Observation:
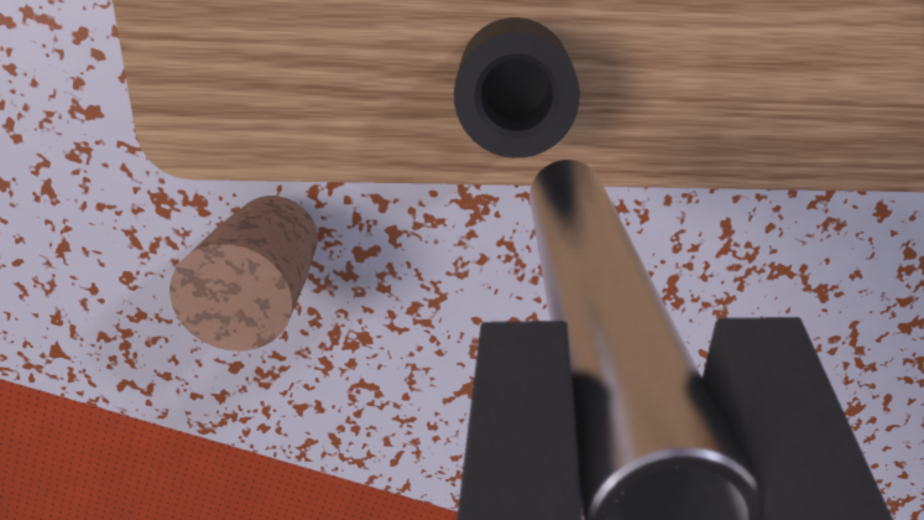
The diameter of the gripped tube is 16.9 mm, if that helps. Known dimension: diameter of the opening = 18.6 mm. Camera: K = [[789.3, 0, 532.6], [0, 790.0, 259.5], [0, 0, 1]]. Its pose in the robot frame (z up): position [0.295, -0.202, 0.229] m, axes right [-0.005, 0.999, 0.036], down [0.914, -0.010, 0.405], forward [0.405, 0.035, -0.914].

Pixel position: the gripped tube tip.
(566, 196)
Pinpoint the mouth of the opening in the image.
(516, 97)
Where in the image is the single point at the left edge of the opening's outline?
(480, 97)
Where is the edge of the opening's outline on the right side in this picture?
(553, 96)
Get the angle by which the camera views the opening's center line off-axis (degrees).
12.3
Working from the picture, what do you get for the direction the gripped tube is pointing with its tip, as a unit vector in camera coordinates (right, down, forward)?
[-0.05, -0.35, 0.94]
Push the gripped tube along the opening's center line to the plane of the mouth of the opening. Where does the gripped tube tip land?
(557, 156)
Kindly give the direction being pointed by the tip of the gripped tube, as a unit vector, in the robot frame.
[0.06, -0.01, -1.00]
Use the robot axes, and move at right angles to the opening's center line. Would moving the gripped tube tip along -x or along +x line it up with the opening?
-x
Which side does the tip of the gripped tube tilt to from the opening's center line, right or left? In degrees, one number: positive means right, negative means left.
-0.9
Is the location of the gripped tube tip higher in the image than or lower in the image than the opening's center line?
Lower
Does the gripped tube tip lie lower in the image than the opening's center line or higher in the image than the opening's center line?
Lower
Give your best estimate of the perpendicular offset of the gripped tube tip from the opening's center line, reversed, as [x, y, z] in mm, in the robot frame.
[-15.8, -10.7, 0.0]
